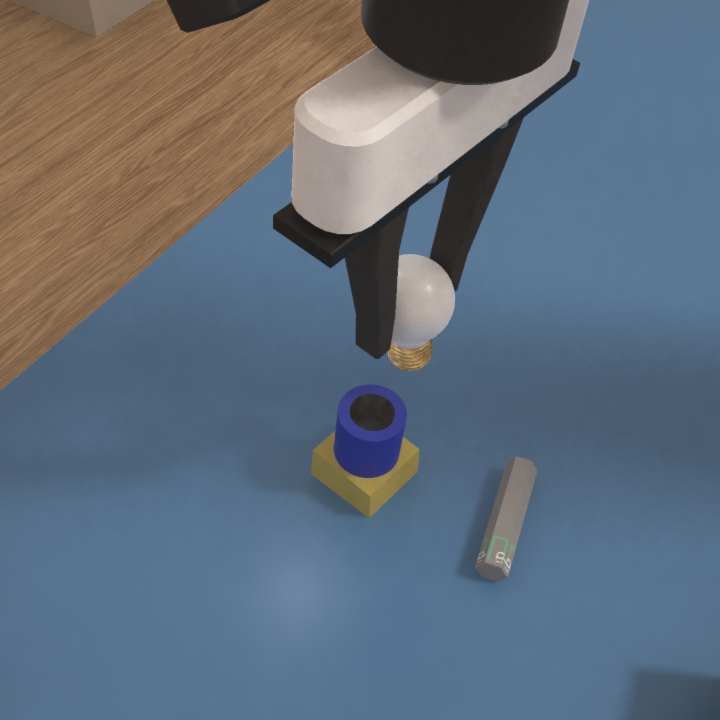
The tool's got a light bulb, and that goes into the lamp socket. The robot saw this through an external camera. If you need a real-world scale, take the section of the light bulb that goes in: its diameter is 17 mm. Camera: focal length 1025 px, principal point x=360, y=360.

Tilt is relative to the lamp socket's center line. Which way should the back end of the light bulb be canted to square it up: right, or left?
It should be canted right.
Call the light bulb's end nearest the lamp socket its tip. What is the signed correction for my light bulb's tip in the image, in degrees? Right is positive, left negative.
-5.6°
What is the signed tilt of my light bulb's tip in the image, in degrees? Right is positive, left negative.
5.6°
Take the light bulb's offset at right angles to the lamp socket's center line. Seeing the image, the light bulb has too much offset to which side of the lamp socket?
The right
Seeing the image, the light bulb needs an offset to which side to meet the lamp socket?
The left
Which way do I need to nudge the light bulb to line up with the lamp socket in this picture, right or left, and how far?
Left, 10.3 mm
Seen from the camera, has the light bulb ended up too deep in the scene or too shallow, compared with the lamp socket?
Too deep
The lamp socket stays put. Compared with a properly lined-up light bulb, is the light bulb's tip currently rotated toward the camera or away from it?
The tip is rotated 9.0° away from the camera.
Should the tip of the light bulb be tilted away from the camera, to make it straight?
No
